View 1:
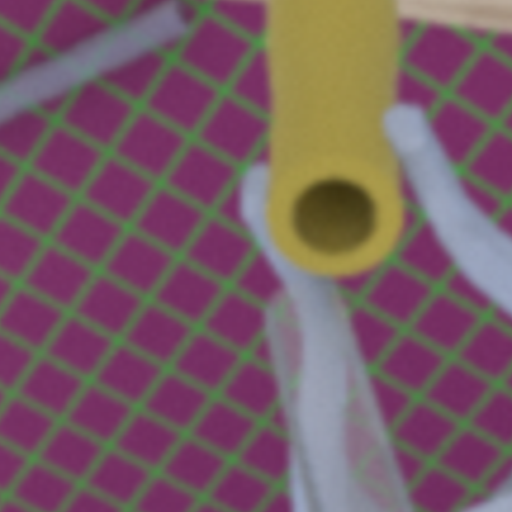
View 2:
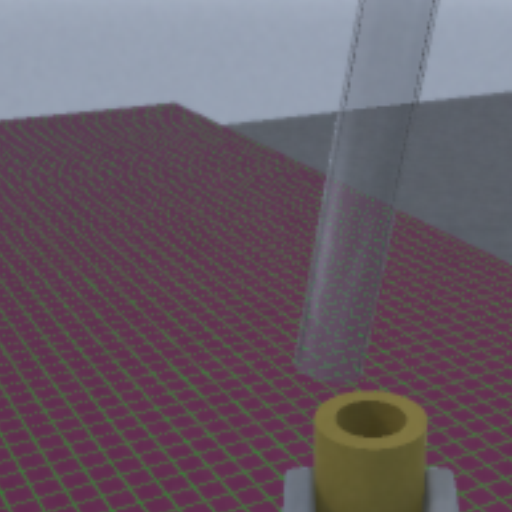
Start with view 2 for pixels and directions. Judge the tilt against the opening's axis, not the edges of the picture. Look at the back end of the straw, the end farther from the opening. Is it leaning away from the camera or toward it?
Away

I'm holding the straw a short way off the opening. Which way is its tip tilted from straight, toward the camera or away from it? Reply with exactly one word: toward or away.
toward

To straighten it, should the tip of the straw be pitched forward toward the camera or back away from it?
The tip should be pitched back away from the camera.

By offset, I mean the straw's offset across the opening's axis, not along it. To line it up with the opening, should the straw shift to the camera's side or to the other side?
the other side

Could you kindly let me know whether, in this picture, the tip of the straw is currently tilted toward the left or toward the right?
The tip is tilted toward the left.

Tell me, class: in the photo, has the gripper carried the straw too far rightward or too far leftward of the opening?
It has carried it too far leftward.

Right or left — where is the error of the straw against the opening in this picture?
Left

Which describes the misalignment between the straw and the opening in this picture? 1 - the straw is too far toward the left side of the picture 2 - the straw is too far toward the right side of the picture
1
